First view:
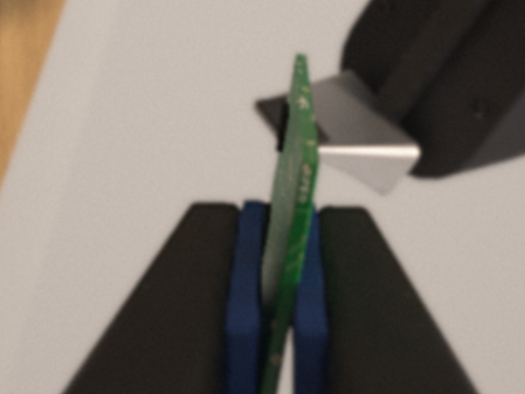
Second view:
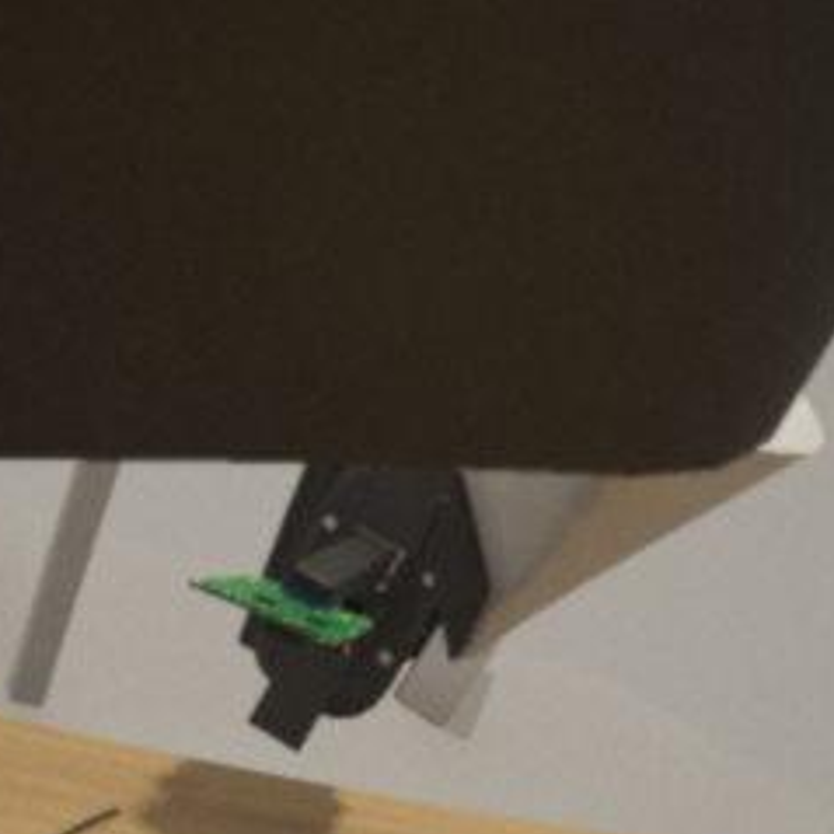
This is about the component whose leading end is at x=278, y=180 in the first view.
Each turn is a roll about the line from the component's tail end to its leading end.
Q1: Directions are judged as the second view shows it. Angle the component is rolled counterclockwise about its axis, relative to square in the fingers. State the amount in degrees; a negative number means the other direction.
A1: 8

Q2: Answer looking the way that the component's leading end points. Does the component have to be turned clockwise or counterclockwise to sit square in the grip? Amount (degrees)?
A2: 8 degrees counterclockwise

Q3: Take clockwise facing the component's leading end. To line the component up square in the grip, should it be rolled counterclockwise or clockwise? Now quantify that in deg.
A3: 8 degrees clockwise

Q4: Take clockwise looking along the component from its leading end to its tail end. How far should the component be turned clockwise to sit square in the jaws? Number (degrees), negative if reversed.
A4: 8
